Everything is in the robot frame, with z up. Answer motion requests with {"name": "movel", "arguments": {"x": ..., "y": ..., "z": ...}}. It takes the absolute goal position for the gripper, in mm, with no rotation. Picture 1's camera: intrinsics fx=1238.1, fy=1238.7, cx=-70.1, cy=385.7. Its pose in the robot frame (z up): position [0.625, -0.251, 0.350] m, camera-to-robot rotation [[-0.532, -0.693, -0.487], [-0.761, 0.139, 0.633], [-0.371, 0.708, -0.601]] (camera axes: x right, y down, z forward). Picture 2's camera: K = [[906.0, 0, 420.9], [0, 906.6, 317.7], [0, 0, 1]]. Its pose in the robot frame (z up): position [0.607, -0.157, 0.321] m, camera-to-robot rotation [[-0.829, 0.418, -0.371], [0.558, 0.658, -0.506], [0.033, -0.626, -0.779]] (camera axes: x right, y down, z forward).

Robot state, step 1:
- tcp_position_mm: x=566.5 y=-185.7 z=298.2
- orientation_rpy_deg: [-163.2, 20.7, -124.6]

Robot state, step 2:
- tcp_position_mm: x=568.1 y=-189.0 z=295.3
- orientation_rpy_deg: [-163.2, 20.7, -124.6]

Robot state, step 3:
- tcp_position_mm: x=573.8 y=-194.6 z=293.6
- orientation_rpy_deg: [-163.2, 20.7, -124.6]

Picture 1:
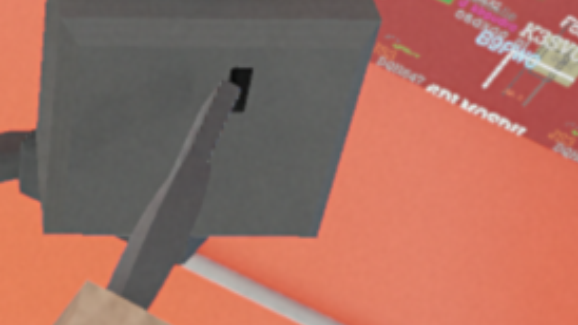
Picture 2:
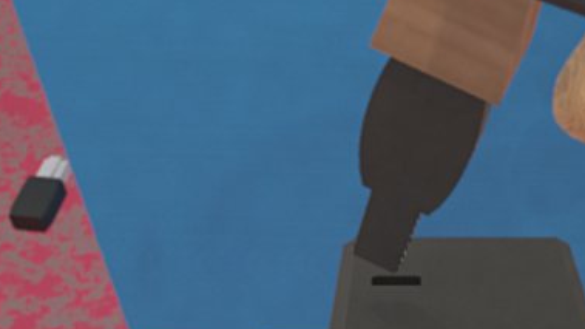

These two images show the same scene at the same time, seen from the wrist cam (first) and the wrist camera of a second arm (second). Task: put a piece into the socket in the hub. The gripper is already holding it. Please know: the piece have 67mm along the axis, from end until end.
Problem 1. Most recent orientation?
[-163.2, 20.7, -124.6]

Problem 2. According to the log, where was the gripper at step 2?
x=568.1 y=-189.0 z=295.3
